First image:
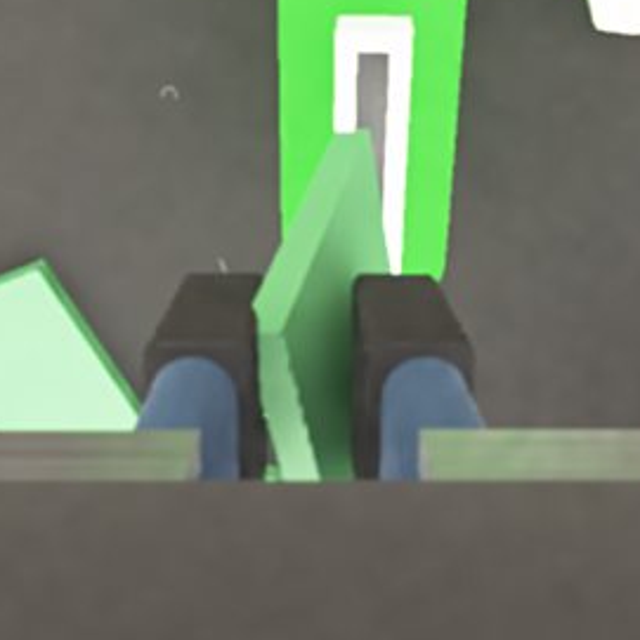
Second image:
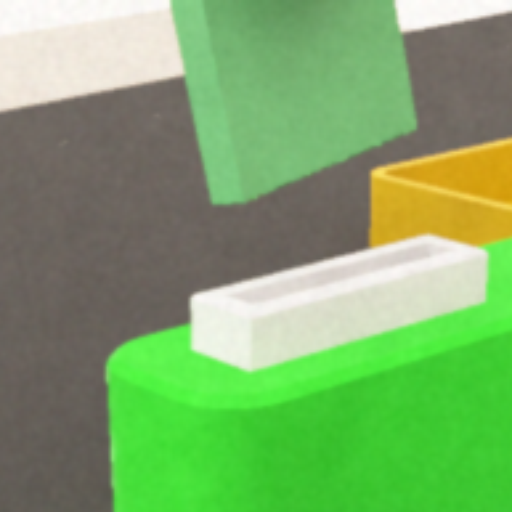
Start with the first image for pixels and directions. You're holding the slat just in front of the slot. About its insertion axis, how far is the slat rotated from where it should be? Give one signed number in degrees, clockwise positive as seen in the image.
-10°
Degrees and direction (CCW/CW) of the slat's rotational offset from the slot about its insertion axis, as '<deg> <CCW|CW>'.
10 CCW
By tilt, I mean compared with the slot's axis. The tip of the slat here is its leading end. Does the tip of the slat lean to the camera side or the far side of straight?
It leans to the camera side, by 6°.
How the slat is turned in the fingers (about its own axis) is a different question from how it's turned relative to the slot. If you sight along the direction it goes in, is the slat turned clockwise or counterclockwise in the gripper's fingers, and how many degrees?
Counterclockwise, 11 degrees
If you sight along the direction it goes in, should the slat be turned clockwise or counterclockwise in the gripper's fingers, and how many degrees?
Clockwise, 11 degrees
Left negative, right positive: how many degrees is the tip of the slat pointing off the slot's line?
11°
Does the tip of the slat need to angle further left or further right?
Further left
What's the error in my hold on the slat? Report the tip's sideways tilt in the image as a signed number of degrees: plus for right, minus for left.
11°
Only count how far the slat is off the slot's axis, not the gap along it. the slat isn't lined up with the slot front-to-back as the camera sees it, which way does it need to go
forward, toward the camera
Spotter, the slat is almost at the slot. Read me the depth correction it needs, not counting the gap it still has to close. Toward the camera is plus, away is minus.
+5 mm
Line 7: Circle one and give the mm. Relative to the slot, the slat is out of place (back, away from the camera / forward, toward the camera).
Back, away from the camera, 5 mm
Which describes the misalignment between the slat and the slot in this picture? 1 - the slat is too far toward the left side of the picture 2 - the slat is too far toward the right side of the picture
2
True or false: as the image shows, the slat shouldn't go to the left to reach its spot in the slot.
False
